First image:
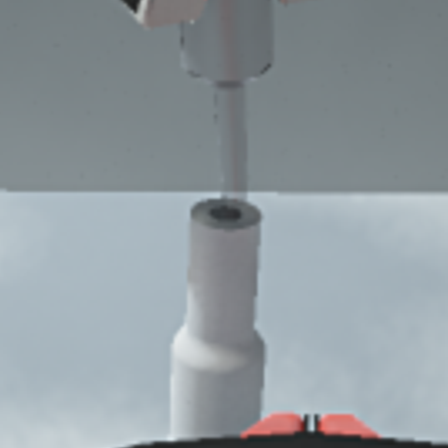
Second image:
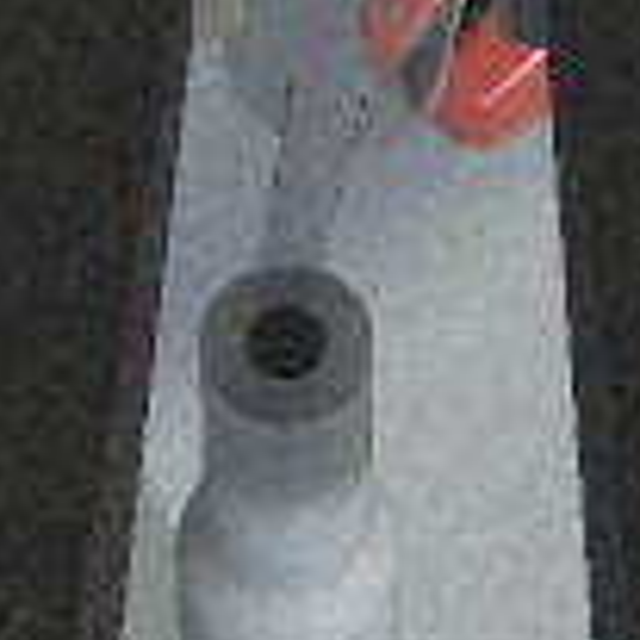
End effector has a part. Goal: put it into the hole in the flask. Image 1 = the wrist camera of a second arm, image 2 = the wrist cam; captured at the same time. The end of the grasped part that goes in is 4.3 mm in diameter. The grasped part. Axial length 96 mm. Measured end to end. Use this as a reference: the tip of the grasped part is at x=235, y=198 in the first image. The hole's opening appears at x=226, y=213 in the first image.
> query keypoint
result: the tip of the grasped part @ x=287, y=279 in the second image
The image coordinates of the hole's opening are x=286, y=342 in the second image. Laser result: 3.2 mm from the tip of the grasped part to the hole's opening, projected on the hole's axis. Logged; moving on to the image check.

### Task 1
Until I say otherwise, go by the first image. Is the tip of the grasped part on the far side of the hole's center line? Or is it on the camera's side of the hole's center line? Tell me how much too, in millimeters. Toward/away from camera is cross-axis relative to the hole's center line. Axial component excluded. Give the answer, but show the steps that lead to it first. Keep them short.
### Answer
The first image: tip at x=235, y=198, hole at x=226, y=213
The second image: tip at x=287, y=279, hole at x=286, y=342
Let g be the gap along the axis, d the offset away from the first image's camera, and s the offset to the right in the first image
s ≈ 1.2 mm
In the first image it looks 2.2 mm out along the axis: 0.9 g + 0.44 d = 2.2
In the second image it looks 3.3 mm out along the axis: 0.53 g - 0.64 d + 0.56 s = 3.3
Solving: g = 3.2 mm, d = -1.5 mm
Answer: 1.5 mm to the camera's side

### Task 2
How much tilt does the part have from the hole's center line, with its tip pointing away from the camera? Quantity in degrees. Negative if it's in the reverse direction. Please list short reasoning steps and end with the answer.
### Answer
If it were straight, the part would be seen about 64° from end-on
It's seen about 60° from end-on
Its upper end leans 64 - 60 = 4° towards the camera, so its tip points away from the camera
Answer: 4

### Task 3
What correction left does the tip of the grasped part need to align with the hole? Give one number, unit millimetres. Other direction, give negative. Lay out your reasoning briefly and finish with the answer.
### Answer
Tip at x=235, y=198, hole at x=226, y=213
Gap along the axis ≈ 3.2 mm
Pushed straight in, it lands at x=234, y=218
Its miss has a component of 8.5 px right
Scale that way ≈ 7.13 px/mm
Offset = 8.5 / 7.13 = 1.2 mm
Answer: 1.2

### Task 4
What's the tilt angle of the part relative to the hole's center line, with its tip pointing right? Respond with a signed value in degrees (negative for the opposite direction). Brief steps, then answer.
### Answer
Tip at x=235, y=198
20 mm back along its center line: x=228, y=63
If it were straight, that would be at x=243, y=59
The difference has a component of 14.6 px left
At about 7.68 px/mm, that's 14.6 / 7.68 = 1.9 mm
Its upper end leans asin(1.9 / 20) = 5° that way, so its tip points right
Answer: 5

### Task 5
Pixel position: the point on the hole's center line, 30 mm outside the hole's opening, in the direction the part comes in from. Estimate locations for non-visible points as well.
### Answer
x=236, y=3

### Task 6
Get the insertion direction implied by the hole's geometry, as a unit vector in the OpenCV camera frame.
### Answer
[-0.08, 0.86, 0.50]

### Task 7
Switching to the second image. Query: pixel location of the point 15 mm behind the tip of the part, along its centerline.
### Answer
x=321, y=120

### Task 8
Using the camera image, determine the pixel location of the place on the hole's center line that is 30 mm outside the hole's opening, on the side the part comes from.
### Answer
x=283, y=10

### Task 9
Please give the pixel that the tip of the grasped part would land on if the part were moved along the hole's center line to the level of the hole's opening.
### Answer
x=287, y=311

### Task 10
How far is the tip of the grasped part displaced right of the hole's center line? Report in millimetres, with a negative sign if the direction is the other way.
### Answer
0.1
